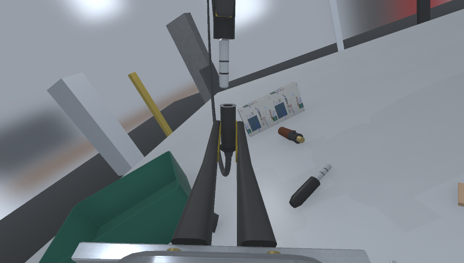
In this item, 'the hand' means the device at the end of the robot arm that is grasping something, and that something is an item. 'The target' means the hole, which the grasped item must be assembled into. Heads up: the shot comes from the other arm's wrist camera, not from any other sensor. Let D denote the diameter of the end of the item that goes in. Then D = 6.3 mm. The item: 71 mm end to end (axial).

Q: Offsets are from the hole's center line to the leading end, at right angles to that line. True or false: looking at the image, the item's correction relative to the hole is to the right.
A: True
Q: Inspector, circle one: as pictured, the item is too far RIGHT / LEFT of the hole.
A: Left
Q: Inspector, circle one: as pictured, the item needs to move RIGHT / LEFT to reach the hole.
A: Right
